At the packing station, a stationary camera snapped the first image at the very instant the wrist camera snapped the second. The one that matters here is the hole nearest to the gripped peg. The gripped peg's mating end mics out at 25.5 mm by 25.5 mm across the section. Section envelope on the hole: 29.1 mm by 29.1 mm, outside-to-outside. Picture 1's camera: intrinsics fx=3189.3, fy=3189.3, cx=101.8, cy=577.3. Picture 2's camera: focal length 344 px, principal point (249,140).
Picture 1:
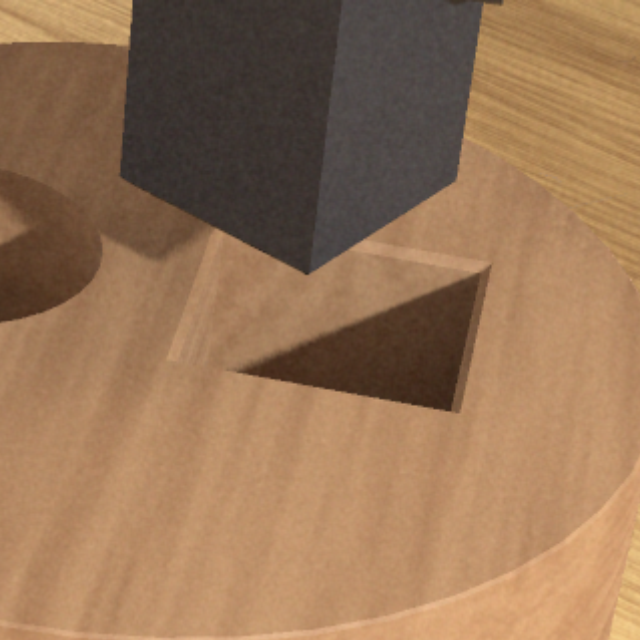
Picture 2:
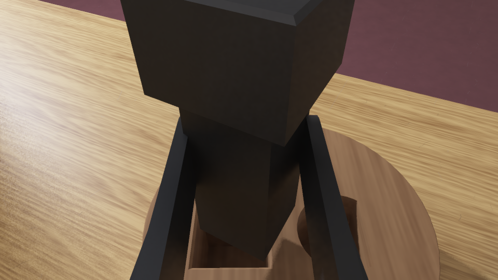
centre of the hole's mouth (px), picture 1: (334,309)
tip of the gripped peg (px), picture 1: (287,188)
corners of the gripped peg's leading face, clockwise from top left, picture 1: (134,186), (270,107), (439,190), (306,274)
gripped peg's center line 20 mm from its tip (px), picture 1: (306,22)
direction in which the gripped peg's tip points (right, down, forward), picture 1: [-0.06, 0.77, 0.63]
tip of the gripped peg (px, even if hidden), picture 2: (248,219)
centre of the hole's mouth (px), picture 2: (231,231)
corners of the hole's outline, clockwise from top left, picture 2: (199,201), (267,200), (270,266), (191,266)
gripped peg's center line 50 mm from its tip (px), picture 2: (248,112)
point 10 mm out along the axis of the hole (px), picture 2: (230,217)
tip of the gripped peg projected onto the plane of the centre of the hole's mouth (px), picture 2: (249,236)
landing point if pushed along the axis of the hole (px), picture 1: (274,288)
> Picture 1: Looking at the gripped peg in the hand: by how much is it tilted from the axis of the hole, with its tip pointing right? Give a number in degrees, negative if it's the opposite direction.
1
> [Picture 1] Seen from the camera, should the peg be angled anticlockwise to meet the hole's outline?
Yes
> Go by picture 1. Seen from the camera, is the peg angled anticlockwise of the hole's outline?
No
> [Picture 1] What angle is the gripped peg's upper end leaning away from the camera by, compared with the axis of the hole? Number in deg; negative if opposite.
-2
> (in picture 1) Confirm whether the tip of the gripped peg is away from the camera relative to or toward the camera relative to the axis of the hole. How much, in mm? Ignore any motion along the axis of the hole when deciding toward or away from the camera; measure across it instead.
away, 2.7 mm
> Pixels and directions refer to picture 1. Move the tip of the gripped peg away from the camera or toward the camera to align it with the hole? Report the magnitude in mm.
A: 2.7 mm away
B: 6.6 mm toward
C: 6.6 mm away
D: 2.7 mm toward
D
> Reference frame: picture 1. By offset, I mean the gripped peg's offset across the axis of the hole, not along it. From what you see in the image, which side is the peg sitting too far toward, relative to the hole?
The left
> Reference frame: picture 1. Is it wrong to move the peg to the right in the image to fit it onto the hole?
No
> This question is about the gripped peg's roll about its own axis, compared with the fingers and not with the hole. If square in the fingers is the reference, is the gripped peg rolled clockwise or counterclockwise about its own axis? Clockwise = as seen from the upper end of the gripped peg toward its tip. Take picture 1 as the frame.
clockwise
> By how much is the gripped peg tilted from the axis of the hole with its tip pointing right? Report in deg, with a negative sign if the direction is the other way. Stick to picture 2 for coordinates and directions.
-1
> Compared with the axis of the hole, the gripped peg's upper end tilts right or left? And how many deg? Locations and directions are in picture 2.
right, 1 deg
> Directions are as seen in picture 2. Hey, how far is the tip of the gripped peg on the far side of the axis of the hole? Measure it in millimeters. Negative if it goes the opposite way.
-2.7
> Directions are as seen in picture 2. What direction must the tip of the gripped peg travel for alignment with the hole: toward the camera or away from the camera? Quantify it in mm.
away, 2.7 mm
